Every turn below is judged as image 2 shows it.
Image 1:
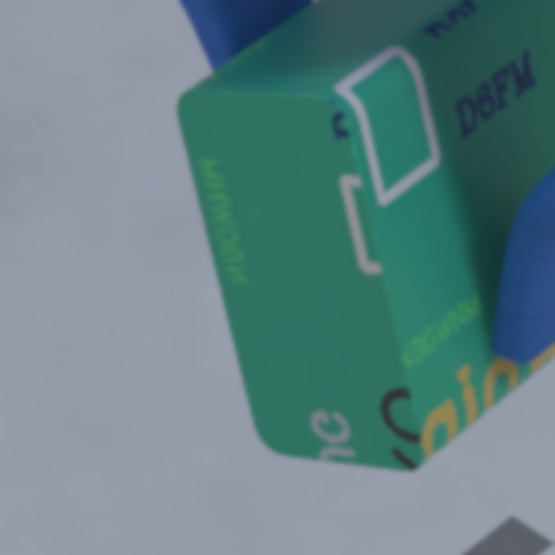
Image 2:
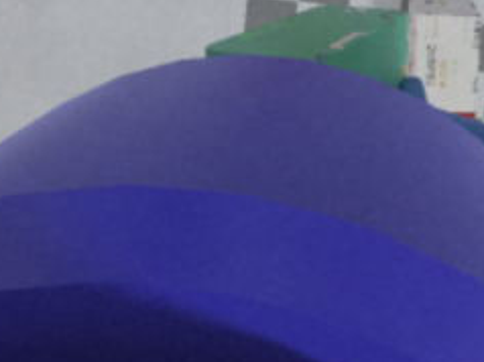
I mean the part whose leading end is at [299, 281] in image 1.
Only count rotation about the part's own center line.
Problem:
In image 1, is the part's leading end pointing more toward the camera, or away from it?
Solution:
Toward

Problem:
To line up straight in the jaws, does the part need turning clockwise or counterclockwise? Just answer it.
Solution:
Counterclockwise

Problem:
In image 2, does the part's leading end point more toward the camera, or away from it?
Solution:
Away
